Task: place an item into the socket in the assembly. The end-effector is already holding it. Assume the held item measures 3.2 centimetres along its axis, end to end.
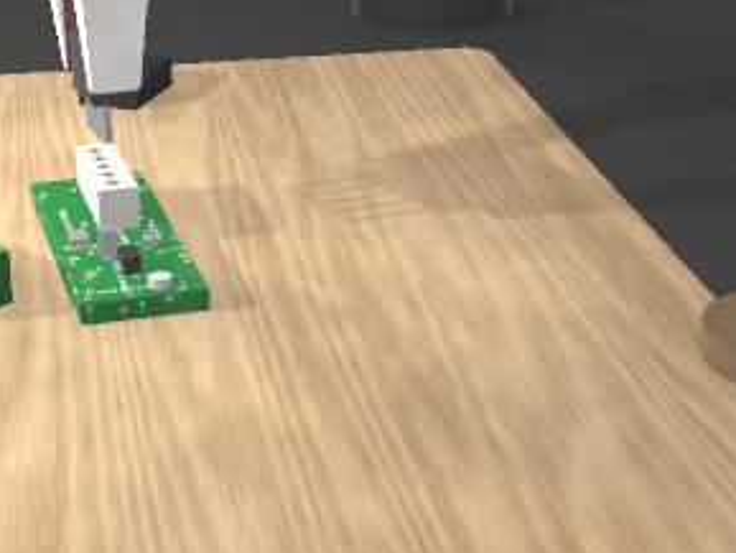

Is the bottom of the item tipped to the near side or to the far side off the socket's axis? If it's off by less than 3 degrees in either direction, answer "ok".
Near side
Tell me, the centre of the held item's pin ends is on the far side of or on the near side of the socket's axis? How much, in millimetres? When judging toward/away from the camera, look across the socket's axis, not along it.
Unclear from this view: somewhere between 8 mm to the near side and 3 mm to the far side. I'd look again from closer, or from another side.
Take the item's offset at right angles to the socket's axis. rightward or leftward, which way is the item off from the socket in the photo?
leftward
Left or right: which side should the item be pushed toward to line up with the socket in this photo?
right
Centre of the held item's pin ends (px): [99, 134]
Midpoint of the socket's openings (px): [106, 165]
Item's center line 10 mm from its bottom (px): [97, 104]
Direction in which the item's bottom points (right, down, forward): [0.07, 0.97, 0.22]
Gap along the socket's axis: 12 mm
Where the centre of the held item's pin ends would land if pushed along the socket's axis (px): [101, 170]
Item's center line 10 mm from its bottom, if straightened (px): [97, 105]
